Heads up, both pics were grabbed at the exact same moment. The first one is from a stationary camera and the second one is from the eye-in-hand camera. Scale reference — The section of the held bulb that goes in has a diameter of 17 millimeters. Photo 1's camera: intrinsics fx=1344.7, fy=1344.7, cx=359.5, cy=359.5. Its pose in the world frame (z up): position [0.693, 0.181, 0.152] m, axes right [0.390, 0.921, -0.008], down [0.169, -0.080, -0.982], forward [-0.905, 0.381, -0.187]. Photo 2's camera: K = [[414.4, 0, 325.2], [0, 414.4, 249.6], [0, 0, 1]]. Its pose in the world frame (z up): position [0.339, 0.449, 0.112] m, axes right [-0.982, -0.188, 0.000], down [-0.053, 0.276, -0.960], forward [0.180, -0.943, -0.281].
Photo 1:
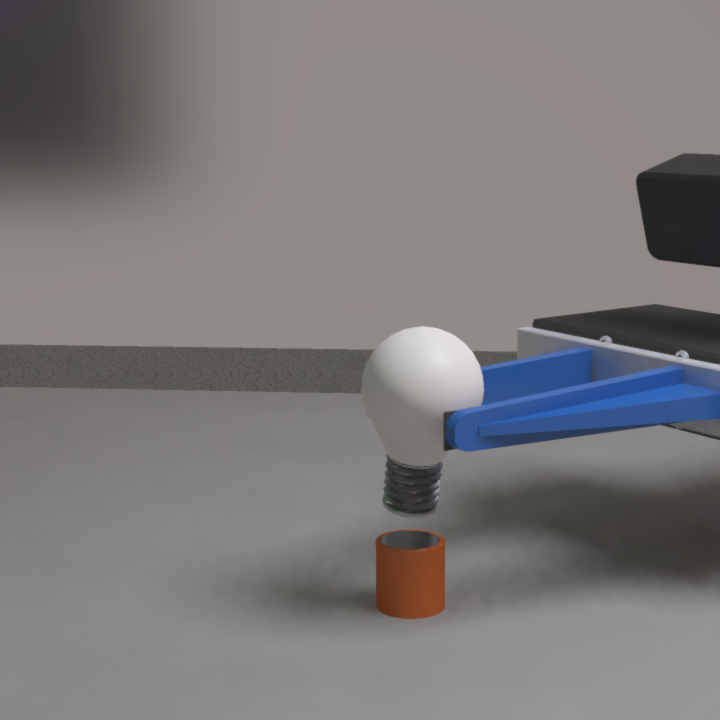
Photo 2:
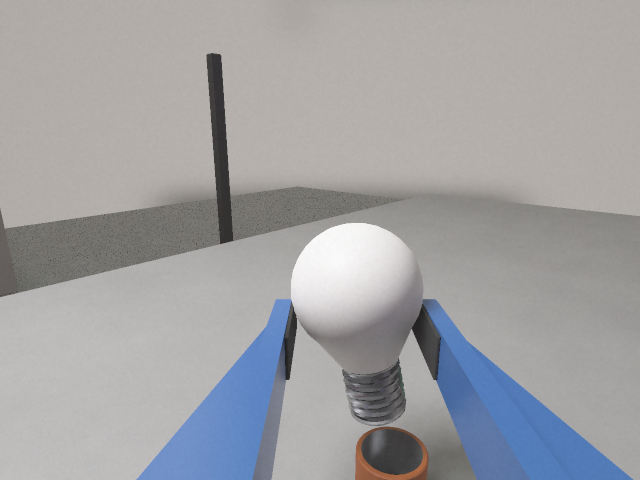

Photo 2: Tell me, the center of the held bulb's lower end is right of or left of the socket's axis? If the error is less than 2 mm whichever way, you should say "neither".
left
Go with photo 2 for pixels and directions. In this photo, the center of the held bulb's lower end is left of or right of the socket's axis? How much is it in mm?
left, 4.5 mm
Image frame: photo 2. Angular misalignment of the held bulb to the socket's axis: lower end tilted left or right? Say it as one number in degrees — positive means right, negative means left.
11
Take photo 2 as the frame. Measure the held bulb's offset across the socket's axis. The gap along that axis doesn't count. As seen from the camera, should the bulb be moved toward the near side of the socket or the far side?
near
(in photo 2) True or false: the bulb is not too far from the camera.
False
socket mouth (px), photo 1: (410, 539)
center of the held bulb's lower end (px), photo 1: (409, 505)
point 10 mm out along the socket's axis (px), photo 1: (410, 507)
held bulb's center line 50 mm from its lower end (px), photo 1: (426, 348)
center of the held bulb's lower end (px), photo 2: (378, 407)
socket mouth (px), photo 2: (391, 450)
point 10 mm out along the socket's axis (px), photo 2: (393, 421)
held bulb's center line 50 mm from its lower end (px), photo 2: (348, 245)
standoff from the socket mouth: 12.3 mm
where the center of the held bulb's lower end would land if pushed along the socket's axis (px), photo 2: (376, 442)
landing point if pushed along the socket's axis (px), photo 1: (409, 545)
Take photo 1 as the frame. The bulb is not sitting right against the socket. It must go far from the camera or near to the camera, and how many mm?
Far from the camera, by 5.1 mm.
